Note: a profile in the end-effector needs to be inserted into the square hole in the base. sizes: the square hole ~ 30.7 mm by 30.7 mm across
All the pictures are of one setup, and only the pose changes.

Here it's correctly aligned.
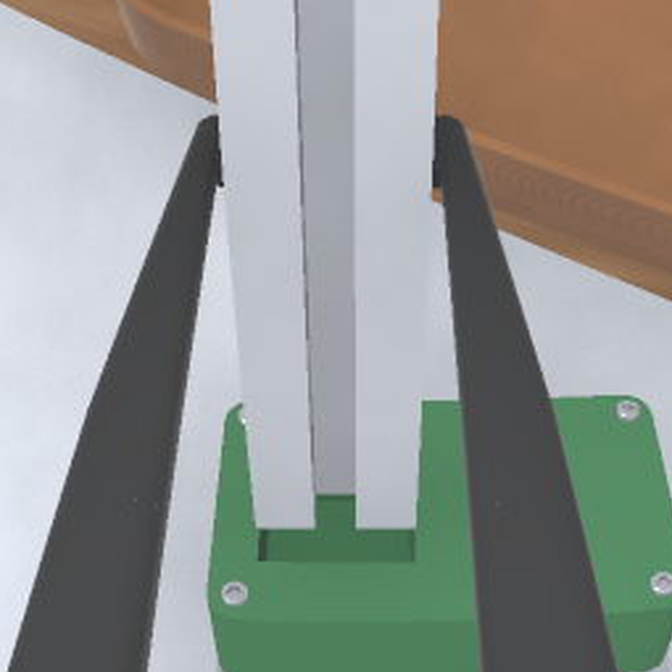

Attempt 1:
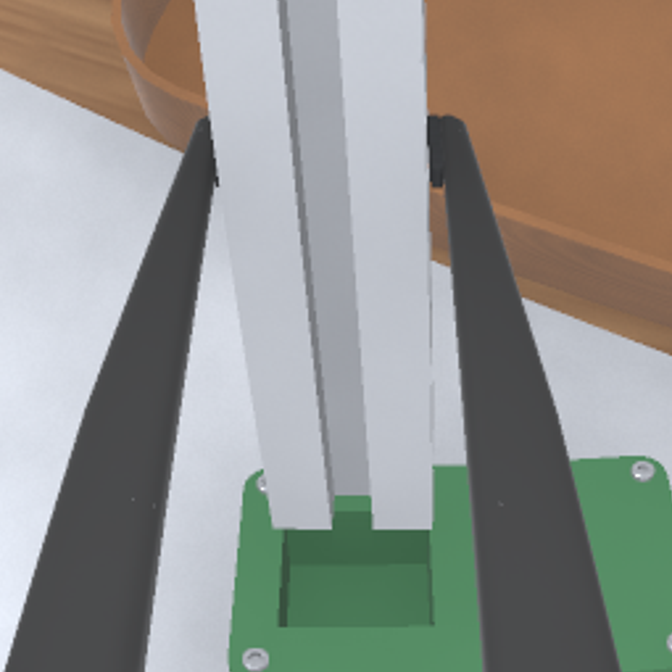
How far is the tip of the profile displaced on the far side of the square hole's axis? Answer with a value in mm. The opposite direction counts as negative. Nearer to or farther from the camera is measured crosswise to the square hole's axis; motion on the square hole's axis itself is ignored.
7.1
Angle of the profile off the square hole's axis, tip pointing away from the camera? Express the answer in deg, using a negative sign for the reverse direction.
2
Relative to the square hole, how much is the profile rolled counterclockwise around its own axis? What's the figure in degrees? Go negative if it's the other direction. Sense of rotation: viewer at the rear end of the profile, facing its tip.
-3
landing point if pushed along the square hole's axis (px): [359, 540]

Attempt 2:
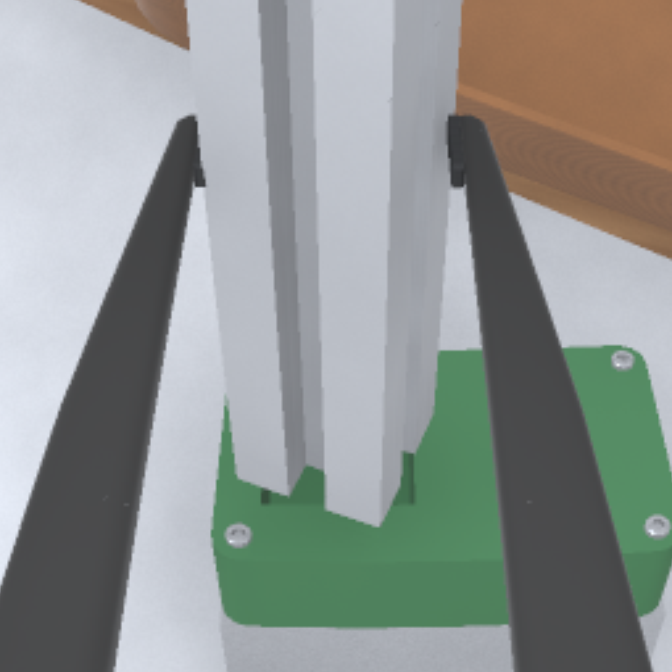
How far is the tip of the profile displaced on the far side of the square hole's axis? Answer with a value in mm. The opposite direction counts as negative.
-5.8
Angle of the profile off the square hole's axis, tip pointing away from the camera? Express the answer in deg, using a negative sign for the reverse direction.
4
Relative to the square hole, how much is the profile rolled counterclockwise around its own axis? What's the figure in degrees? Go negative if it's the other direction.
-22
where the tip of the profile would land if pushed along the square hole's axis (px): [337, 468]
